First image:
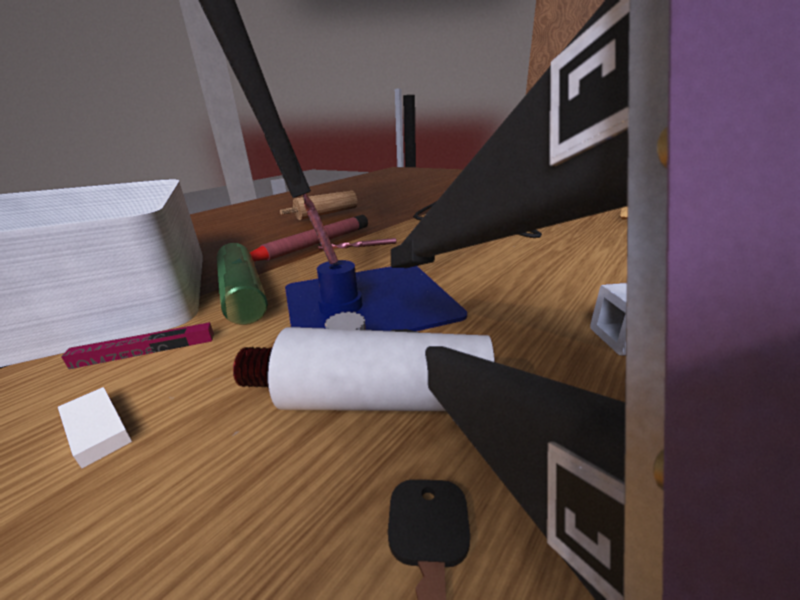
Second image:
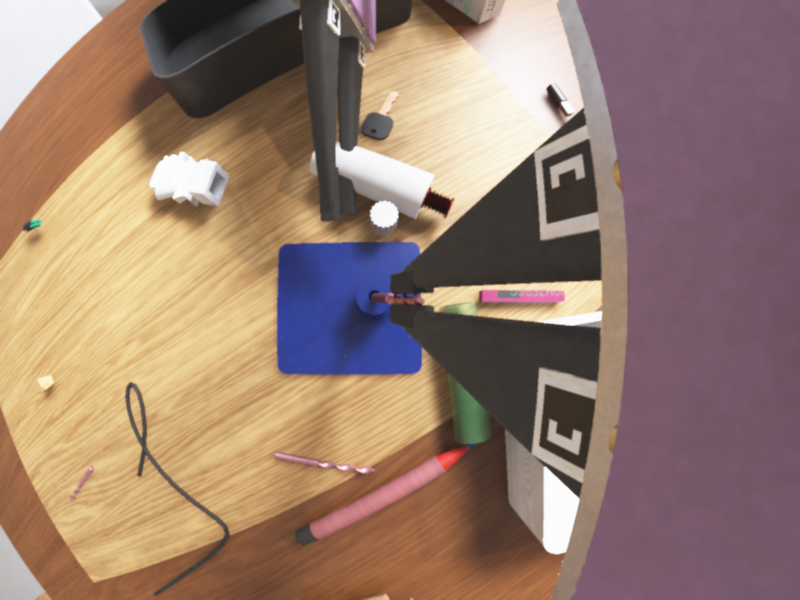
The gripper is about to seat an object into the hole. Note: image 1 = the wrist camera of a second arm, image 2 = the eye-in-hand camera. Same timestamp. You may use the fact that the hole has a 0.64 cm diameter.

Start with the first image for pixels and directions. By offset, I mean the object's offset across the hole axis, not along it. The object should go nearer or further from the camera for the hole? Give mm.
Nearer, 1.1 mm.
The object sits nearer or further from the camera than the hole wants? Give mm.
Further, 1.1 mm.
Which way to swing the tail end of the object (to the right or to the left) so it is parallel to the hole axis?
right
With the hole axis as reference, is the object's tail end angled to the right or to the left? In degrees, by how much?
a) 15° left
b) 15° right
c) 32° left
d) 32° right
a
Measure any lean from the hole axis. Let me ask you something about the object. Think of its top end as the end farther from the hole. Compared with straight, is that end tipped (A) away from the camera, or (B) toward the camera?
A
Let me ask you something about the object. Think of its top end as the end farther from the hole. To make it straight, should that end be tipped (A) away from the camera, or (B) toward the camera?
B
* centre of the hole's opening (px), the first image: [335, 266]
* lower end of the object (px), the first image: [334, 262]
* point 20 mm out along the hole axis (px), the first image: [331, 231]
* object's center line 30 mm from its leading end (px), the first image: [311, 211]
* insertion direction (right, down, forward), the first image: [0.04, 0.89, 0.46]
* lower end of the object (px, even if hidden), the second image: [375, 298]
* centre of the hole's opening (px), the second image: [374, 296]
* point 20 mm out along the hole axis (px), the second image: [373, 292]
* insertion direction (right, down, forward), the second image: [-0.06, 0.09, 0.99]
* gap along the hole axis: 2.1 mm
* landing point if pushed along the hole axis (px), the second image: [375, 298]
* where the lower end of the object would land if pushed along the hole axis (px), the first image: [334, 266]
